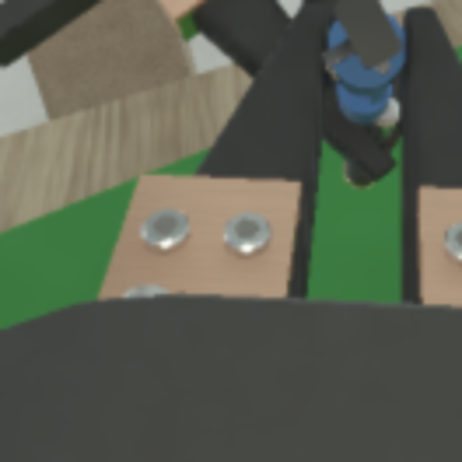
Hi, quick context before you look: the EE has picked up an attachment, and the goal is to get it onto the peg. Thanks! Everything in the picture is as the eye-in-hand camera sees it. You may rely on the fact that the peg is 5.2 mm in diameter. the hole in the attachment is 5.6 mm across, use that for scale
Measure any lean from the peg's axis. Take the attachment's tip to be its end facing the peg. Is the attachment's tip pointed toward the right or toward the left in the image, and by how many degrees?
Toward the right, 3°
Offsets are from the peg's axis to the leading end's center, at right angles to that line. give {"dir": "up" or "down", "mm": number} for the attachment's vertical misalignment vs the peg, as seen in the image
{"dir": "up", "mm": 2.2}
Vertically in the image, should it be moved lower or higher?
Lower
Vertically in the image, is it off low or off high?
High
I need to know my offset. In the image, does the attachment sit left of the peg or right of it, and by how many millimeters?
Left of it, 4.0 mm
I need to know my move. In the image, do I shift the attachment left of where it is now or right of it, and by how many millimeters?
Right of it, 4.0 mm
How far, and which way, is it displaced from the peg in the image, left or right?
4.0 mm left
